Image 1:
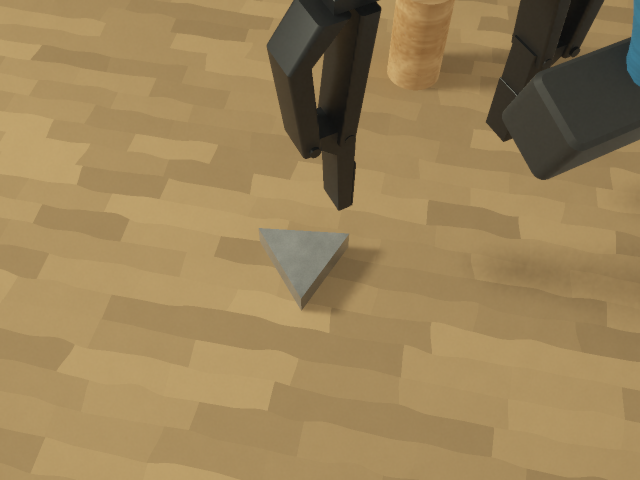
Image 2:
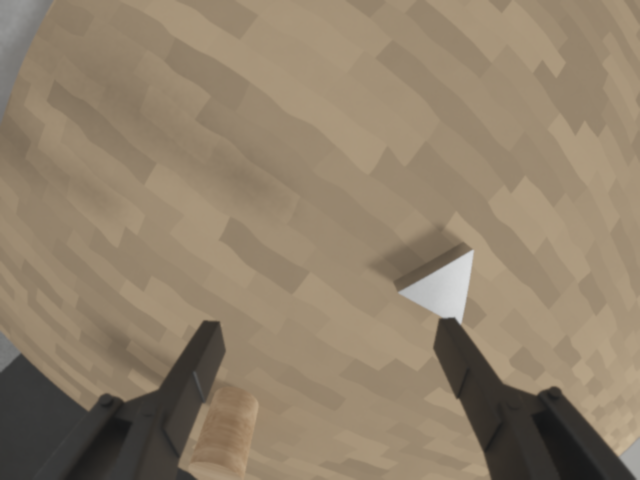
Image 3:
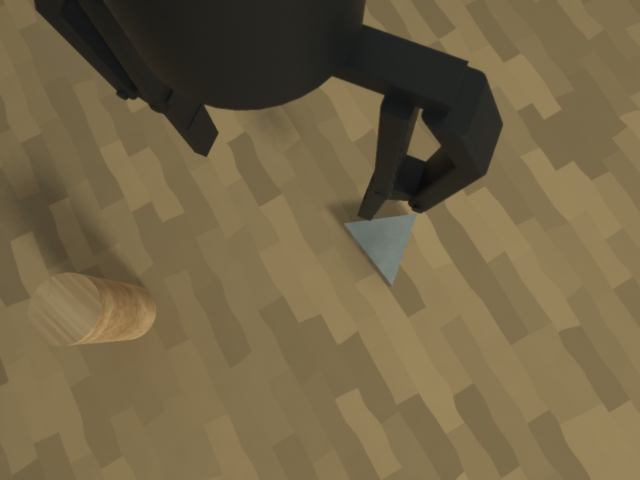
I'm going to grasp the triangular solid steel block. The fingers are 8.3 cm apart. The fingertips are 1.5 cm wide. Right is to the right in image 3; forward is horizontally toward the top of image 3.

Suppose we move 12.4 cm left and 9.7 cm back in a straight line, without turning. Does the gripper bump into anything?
No
